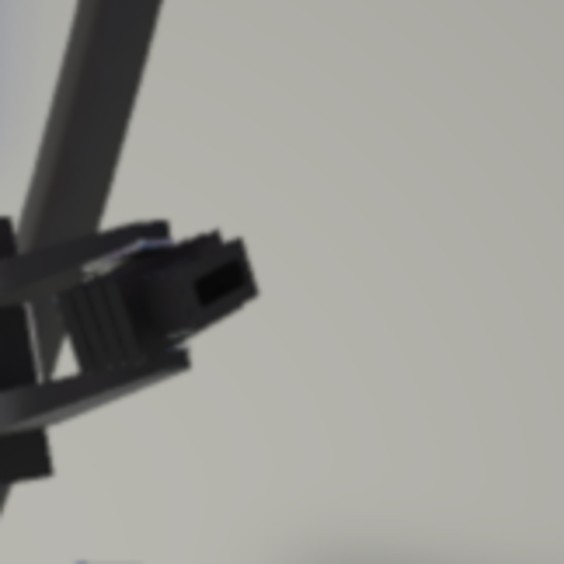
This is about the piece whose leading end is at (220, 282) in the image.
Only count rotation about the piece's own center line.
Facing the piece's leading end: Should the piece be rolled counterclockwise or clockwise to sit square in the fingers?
Clockwise

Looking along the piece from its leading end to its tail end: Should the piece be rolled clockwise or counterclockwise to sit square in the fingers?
Clockwise
